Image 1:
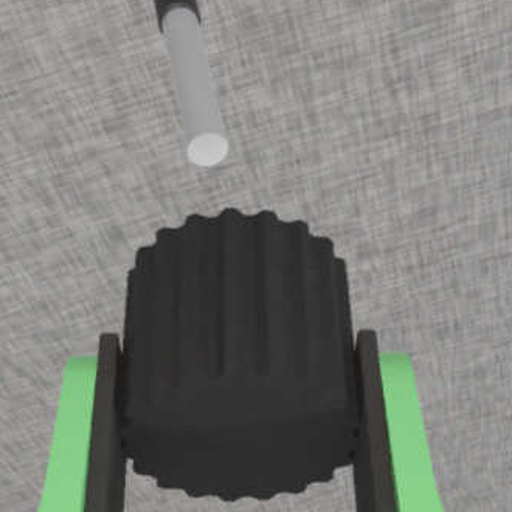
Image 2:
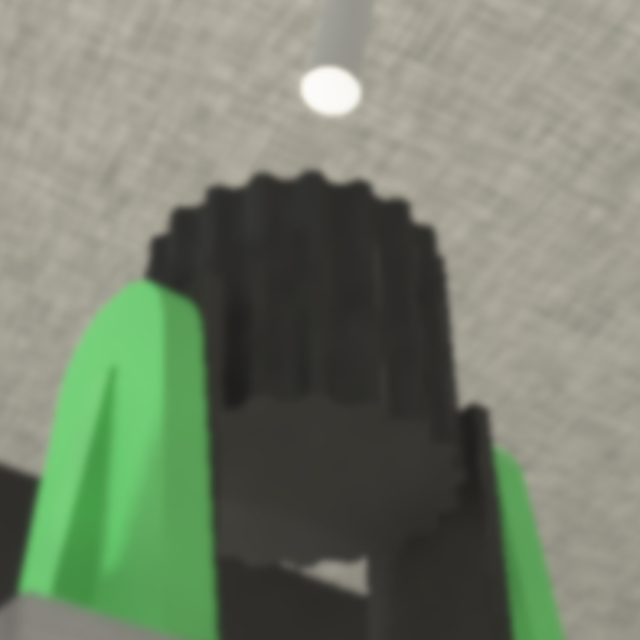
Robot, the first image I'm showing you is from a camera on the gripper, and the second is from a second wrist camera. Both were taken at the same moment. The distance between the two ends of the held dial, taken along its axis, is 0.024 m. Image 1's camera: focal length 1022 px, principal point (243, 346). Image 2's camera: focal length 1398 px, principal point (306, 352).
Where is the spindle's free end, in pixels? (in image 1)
(208, 149)

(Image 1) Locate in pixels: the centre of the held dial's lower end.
(238, 285)

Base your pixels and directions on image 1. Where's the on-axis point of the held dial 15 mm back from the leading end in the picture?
(239, 380)

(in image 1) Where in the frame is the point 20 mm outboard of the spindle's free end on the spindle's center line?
(229, 244)

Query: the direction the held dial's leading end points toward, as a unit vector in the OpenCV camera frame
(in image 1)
[-0.01, -0.80, 0.60]

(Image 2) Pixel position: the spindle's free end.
(331, 91)

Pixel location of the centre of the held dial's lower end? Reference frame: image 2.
(295, 274)

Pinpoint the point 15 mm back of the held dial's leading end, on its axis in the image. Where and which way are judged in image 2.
(296, 403)

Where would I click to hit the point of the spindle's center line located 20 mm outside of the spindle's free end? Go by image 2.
(305, 220)

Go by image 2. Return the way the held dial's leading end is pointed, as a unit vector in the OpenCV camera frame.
[-0.01, -0.80, 0.60]

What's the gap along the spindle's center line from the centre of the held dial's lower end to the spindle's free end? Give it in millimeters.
27 mm

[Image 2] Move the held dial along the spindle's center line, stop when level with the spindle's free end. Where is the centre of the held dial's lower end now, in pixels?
(331, 90)

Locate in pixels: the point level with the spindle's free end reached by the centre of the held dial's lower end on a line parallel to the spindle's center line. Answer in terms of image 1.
(208, 150)

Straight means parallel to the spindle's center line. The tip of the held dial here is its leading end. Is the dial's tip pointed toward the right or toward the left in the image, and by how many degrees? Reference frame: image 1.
Toward the right, 9.1°

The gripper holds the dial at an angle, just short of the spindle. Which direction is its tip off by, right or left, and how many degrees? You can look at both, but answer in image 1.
Right, 9.1 degrees

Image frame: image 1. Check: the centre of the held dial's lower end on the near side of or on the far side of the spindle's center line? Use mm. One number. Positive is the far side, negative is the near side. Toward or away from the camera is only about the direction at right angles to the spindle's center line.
0

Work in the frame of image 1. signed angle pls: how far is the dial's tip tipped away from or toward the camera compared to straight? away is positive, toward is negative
-1.7°

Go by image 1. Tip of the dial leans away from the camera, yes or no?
No

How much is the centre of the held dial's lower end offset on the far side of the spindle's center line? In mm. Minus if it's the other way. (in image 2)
0

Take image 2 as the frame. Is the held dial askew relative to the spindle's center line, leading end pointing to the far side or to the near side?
Near side

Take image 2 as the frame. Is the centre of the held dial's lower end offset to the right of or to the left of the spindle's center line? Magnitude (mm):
0 mm
